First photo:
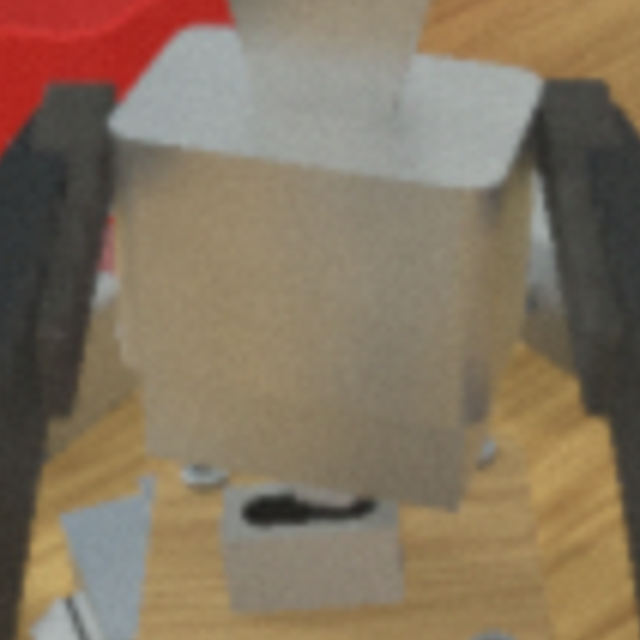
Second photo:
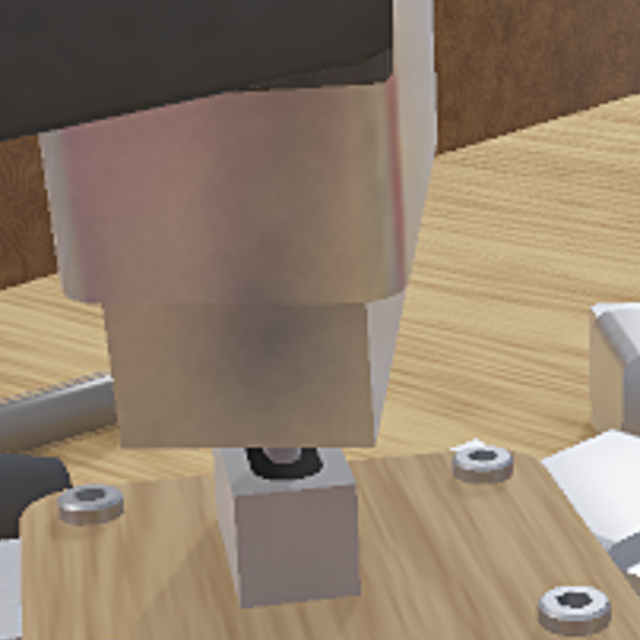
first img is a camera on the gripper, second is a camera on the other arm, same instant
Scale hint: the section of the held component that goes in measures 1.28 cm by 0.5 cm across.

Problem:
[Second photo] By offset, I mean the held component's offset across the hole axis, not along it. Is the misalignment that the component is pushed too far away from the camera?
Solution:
No
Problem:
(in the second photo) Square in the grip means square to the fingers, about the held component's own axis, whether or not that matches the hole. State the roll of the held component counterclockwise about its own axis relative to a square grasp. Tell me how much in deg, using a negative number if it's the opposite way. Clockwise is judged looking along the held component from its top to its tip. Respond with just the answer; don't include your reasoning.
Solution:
-16
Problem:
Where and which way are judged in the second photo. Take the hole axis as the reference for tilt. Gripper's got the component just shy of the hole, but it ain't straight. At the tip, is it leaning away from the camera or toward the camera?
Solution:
Away
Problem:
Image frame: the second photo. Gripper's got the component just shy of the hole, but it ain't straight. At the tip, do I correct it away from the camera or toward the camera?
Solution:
Toward
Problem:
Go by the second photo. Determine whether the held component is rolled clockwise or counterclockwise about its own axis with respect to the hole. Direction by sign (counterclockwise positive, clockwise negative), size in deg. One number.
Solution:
-16
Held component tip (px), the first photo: x=324, y=497
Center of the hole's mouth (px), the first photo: x=309, y=507
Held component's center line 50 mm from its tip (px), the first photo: x=330, y=12
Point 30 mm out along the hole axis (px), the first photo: x=272, y=228
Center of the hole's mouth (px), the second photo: x=280, y=447
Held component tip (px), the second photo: x=288, y=445
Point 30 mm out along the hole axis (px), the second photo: x=258, y=41
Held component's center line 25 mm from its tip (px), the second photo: x=259, y=119
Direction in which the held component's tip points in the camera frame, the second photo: [0.02, 0.89, 0.46]
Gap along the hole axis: 1 mm
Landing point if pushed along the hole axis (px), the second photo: x=288, y=454
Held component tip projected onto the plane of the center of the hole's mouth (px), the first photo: x=324, y=503
